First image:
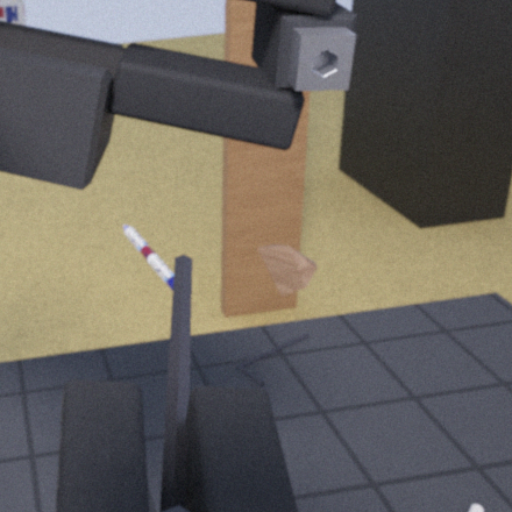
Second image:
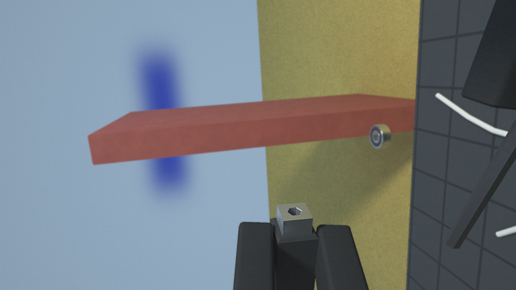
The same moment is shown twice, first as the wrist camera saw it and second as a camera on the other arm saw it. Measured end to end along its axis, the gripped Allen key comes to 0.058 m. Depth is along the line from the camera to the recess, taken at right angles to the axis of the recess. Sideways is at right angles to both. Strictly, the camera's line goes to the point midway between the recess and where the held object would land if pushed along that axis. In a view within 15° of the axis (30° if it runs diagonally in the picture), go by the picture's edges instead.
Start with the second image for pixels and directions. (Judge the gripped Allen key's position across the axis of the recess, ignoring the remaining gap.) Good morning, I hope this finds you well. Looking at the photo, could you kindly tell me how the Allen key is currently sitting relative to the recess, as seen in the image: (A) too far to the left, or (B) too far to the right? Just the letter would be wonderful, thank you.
B

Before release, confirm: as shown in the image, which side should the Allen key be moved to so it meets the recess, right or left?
Left

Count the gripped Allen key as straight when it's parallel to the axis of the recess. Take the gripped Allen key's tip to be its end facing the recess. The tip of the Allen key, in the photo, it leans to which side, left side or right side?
left

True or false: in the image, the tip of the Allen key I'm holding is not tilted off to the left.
False

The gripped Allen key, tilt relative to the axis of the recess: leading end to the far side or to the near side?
far side

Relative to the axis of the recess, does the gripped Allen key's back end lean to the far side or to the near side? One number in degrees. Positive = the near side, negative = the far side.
2
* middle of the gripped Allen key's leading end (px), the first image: x=183, y=261
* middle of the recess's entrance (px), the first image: x=325, y=63
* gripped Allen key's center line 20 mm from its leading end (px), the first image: x=179, y=357
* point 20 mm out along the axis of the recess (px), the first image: x=377, y=112
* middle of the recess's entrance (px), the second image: x=294, y=211
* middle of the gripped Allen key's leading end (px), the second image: x=451, y=244
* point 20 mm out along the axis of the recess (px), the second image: x=299, y=136
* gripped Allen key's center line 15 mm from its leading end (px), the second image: x=485, y=188
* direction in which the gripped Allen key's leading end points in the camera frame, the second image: [-0.14, 0.87, 0.48]
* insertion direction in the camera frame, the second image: [0.00, 0.92, 0.39]
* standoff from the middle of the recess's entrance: 0.03 cm
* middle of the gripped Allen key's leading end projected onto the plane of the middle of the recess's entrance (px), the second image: x=451, y=245
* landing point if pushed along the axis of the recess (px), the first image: x=183, y=260

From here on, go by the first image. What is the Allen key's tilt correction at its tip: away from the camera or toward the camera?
The tip needs 3° away from the camera.

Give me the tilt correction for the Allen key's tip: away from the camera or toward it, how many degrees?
Away from the camera, 3°

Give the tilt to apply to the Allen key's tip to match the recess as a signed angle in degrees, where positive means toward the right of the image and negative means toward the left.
-9°

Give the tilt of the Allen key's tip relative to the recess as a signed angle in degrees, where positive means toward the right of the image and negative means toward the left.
+9°
